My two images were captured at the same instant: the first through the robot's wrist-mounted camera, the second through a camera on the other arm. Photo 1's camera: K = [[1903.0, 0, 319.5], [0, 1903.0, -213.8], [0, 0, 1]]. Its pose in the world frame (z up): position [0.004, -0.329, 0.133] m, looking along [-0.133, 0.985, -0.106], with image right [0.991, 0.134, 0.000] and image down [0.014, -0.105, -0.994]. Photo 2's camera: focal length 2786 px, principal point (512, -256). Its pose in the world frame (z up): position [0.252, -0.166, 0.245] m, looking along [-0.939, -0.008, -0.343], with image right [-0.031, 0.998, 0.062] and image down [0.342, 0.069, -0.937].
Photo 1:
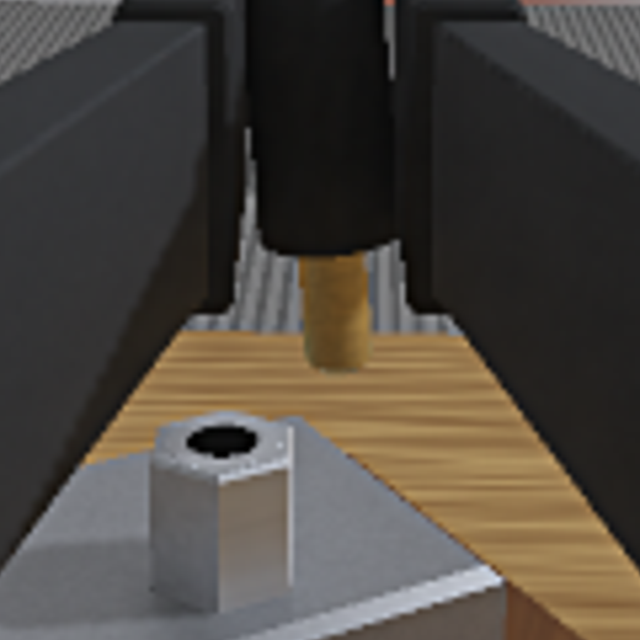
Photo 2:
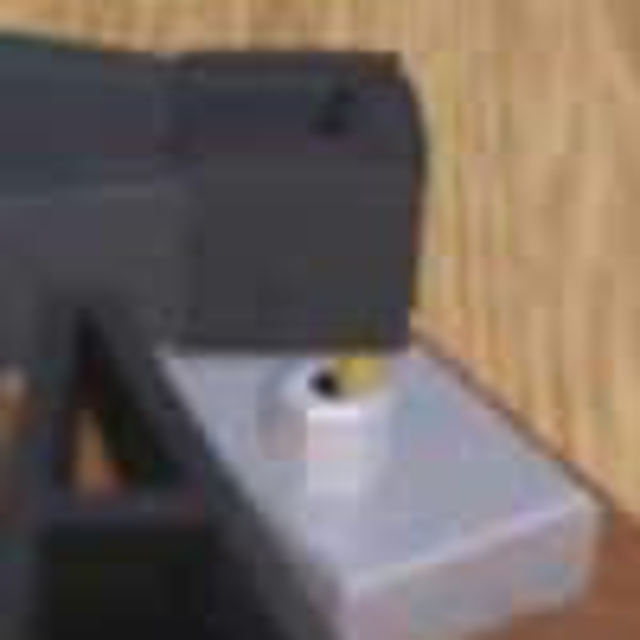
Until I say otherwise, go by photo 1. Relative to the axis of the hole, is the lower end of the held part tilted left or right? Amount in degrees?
right, 4°

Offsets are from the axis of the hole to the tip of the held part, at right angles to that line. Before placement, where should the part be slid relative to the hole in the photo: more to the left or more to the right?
It should be slid more to the left.

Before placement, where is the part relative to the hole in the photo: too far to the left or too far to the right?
It's too far to the right.

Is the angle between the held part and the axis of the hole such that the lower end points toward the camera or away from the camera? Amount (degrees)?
toward, 2°
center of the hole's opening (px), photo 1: (223, 441)
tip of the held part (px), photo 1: (340, 366)
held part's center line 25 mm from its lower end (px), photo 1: (317, 64)
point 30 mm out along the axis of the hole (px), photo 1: (221, 77)
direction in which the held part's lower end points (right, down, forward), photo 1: [0.07, 0.99, 0.08]
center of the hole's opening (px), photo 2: (334, 385)
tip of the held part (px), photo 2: (358, 390)
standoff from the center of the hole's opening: 5 mm
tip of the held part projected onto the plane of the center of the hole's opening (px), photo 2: (356, 432)
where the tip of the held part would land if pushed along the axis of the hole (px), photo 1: (339, 430)

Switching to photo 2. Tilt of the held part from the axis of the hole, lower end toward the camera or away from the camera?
toward

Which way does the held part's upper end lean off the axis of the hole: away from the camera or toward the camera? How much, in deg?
away, 4°
